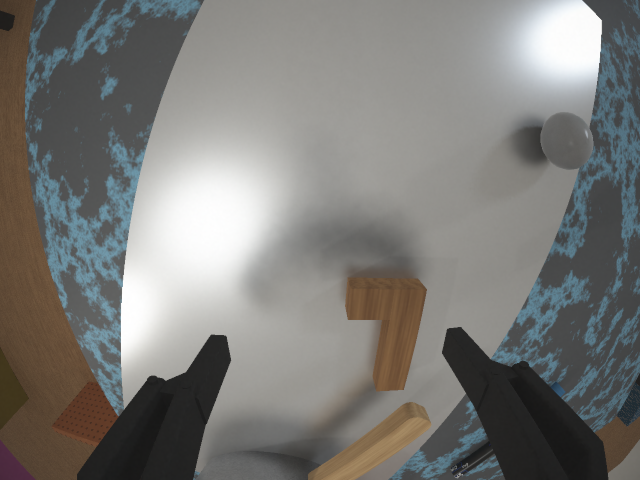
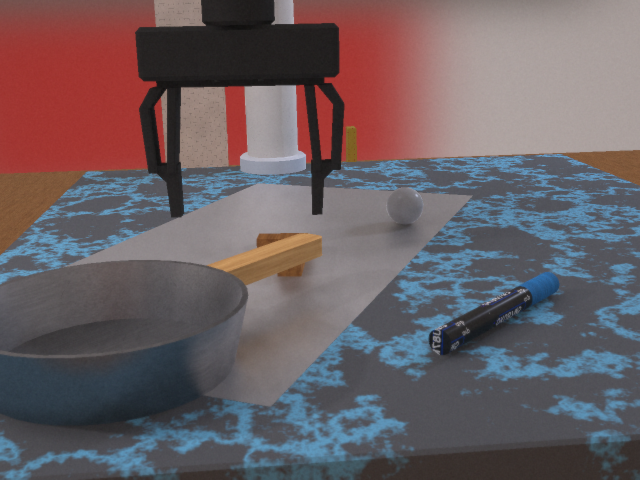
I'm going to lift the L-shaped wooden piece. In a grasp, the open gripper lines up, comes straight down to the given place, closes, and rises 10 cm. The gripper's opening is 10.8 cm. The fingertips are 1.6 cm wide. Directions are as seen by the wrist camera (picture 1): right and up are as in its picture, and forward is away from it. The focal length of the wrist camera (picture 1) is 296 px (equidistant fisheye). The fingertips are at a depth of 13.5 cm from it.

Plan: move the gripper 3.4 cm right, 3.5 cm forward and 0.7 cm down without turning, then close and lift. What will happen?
It's held firmly, and lifts cleanly.

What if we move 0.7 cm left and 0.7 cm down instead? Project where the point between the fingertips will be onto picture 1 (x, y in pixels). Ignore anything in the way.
(324, 363)
